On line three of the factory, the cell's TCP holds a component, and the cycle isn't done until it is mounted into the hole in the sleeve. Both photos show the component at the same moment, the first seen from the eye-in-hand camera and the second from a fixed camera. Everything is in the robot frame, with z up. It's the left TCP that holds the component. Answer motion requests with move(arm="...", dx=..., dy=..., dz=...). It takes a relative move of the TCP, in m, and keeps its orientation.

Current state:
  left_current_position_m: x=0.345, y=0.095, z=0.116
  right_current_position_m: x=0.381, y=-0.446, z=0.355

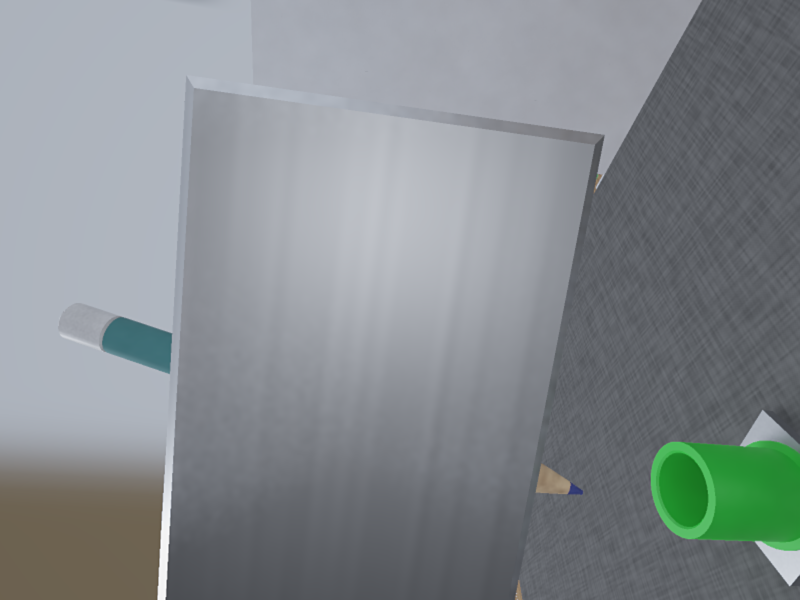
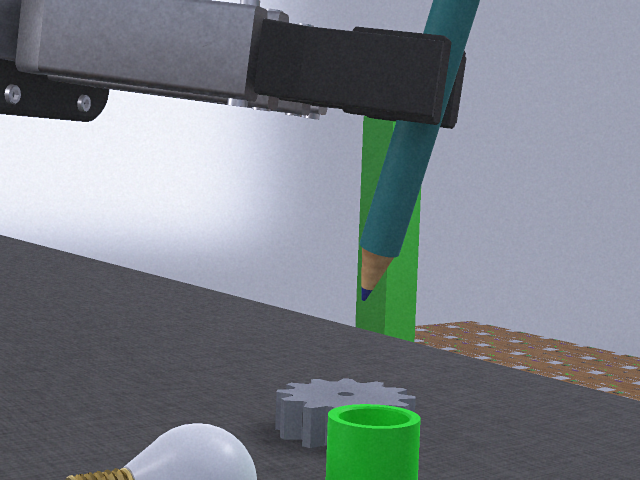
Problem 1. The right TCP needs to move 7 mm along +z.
move(arm="right", dx=0.000, dy=0.000, dz=0.007)
